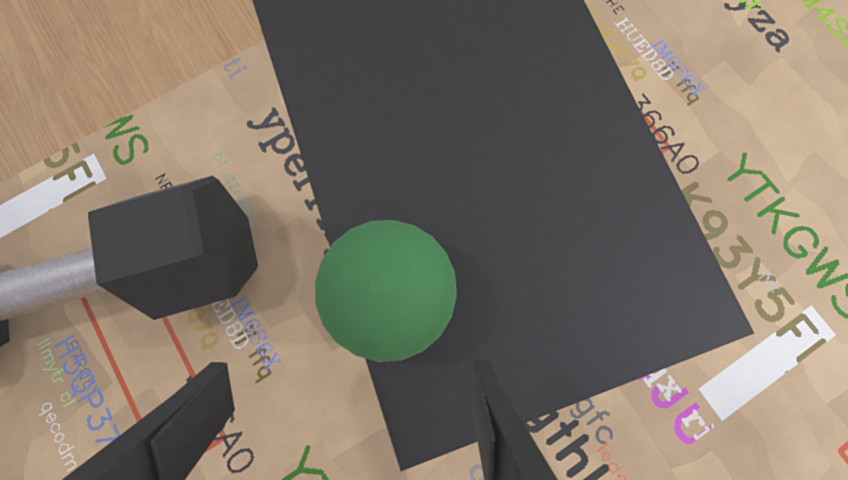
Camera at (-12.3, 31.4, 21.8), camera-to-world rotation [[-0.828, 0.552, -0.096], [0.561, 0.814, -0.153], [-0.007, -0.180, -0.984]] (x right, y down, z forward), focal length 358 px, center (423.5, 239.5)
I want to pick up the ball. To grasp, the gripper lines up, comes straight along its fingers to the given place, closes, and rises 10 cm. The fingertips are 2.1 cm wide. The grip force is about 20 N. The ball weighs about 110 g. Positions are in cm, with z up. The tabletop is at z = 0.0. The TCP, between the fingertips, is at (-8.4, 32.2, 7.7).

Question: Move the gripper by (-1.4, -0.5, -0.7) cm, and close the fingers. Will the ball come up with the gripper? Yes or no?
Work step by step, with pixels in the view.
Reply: Open fingertips: (265, 350) and (491, 349)
Their height above the table: 7.0 cm
Way in: clear.
Between the pads: nothing. They close 0.8 cm short of it.
Answer: No

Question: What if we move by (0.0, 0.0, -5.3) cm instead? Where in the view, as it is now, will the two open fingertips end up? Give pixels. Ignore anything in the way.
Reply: (286, 363) and (459, 362)

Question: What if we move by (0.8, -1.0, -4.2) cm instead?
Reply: (254, 358) and (436, 357)

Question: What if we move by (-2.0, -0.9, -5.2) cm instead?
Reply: (309, 327) and (480, 326)

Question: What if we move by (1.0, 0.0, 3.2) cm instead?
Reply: (139, 434) and (457, 432)

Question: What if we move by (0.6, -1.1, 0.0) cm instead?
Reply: (203, 371) and (441, 370)

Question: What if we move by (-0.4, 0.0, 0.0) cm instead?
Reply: (241, 379) and (481, 378)

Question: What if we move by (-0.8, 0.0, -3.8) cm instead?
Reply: (289, 358) and (476, 357)
